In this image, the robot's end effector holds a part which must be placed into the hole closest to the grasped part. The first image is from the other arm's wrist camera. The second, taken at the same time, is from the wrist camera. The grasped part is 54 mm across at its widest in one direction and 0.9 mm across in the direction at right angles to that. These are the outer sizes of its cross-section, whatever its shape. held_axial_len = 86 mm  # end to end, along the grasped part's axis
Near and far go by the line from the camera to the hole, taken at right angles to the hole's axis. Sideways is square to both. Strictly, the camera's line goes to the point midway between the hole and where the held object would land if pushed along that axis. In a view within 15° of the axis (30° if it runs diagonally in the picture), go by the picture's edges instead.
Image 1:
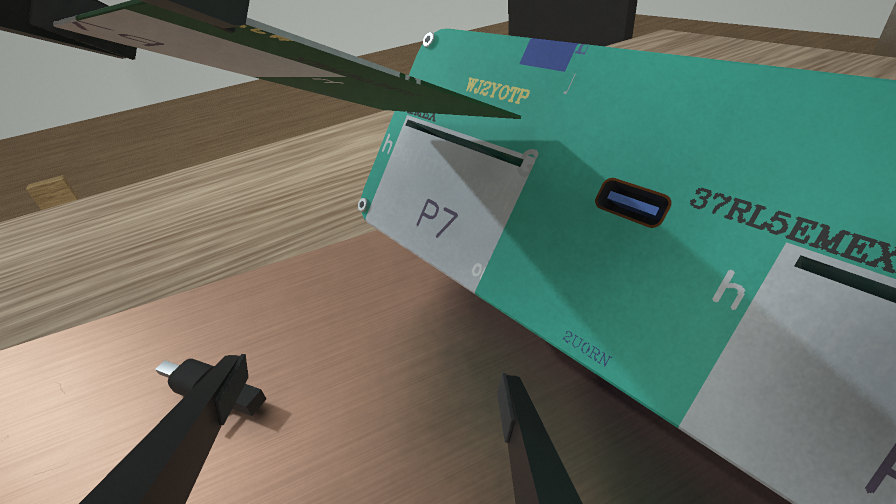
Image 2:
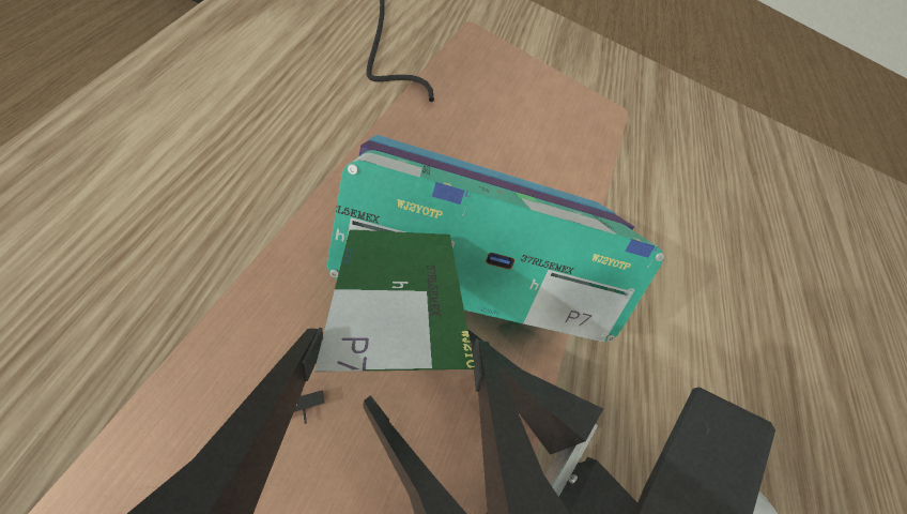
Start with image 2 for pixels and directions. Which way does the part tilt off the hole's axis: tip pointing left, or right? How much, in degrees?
Left, 8°

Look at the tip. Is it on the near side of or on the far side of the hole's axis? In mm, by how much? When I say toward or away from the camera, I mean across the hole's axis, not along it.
Near side, 5 mm

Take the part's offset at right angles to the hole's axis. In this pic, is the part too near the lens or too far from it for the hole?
Too near

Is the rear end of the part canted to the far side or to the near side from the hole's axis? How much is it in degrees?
Far side, 11°

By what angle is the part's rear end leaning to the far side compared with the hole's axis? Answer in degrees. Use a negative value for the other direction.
11

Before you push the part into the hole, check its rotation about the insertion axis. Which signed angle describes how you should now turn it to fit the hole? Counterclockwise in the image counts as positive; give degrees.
-10°

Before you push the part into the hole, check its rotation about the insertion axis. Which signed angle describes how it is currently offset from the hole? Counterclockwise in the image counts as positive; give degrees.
+10°

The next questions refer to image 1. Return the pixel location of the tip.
[444, 112]

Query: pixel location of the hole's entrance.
[457, 140]

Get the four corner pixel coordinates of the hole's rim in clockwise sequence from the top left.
[407, 119], [523, 159], [520, 167], [405, 125]

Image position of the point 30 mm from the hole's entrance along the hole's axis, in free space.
[388, 101]

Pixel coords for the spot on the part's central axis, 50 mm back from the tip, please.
[301, 71]

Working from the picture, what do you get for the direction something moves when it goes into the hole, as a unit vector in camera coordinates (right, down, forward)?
[0.64, 0.14, 0.75]

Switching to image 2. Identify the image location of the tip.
[400, 232]

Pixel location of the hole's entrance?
[400, 234]

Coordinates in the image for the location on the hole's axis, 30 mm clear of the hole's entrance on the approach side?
[394, 256]

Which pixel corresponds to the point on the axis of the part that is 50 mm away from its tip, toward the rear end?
[399, 296]

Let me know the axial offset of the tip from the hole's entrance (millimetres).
10 mm

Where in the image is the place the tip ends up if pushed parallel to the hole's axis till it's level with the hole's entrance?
[402, 226]

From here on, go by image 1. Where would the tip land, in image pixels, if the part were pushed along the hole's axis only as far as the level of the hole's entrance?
[463, 124]
